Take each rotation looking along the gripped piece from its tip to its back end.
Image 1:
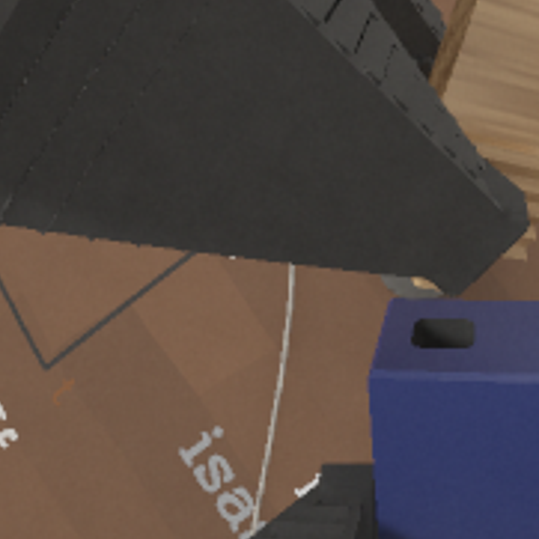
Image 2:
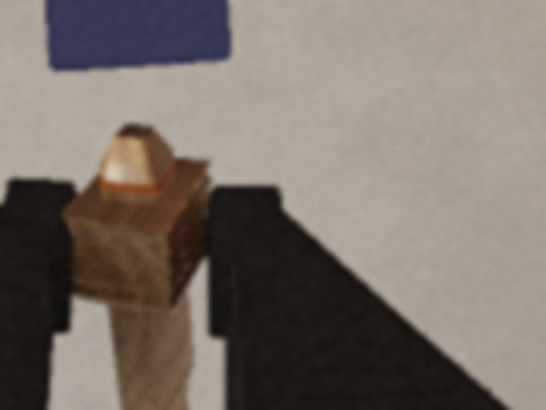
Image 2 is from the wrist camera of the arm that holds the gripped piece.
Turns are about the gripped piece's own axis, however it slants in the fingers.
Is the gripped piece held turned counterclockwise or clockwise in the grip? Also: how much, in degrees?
20.4 degrees clockwise
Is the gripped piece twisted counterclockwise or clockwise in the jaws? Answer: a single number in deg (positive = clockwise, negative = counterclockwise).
20.4
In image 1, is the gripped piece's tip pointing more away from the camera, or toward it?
away
